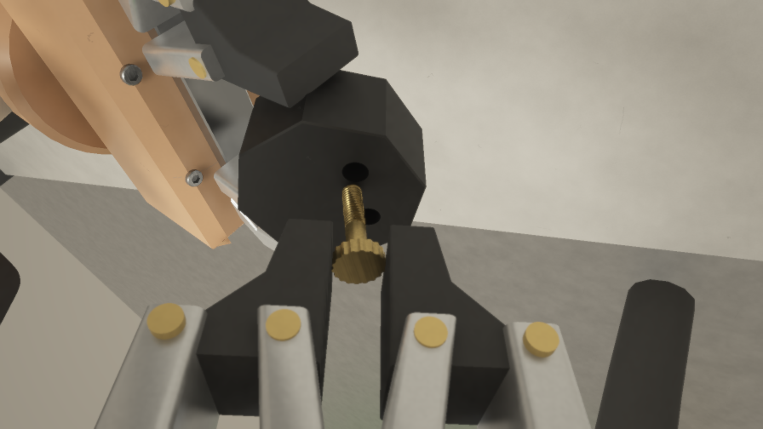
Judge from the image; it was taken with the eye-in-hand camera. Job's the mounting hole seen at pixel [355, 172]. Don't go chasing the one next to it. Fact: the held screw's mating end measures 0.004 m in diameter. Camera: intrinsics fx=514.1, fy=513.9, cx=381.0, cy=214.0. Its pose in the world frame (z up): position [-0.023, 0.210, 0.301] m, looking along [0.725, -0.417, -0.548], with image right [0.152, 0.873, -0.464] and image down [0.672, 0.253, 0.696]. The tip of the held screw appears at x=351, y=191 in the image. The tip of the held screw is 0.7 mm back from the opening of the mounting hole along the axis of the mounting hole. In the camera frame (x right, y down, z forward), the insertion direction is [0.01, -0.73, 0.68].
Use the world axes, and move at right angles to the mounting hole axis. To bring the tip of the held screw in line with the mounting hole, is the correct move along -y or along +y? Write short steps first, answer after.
Move right ≈ 0.5 mm, along [0.24, 0.86, -0.45]
Move farther from the camera ≈ -4.6 mm, along [0.97, -0.21, 0.11]
y: 0.5 × 0.86 + -4.6 × -0.21 = 1.4 mm
So: +y

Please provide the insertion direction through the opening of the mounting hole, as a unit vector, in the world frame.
[0.00, -0.46, -0.89]

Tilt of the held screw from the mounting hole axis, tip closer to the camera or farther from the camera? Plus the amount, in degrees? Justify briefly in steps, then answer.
If it were straight, the held screw would be seen about 45° from end-on
It's seen about 44° from end-on
Its back end leans 45 - 44 = 1° closer to the camera, so its tip points farther from the camera
So: 1 degree farther

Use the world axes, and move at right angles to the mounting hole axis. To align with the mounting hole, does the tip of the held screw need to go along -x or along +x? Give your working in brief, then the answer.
Move right ≈ 0.5 mm, along [0.24, 0.86, -0.45]
Move farther from the camera ≈ -4.6 mm, along [0.97, -0.21, 0.11]
x: 0.5 × 0.24 + -4.6 × 0.97 = -4.3 mm
So: -x

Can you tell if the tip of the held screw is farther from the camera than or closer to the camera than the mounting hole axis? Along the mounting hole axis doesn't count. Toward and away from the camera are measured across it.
farther

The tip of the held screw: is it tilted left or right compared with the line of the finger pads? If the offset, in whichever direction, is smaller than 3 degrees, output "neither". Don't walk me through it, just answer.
left

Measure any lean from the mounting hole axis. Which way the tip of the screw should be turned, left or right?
It should be turned to the right.

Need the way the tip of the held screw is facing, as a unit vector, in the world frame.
[0.00, -0.56, -0.83]

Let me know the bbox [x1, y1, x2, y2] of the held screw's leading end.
[341, 184, 361, 198]

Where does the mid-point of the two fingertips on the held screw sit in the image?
x=358, y=260

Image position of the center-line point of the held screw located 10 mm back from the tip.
x=355, y=228

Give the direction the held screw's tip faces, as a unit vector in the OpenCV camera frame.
[-0.11, -0.72, 0.69]

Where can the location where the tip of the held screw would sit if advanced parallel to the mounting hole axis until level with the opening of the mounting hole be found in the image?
x=351, y=189
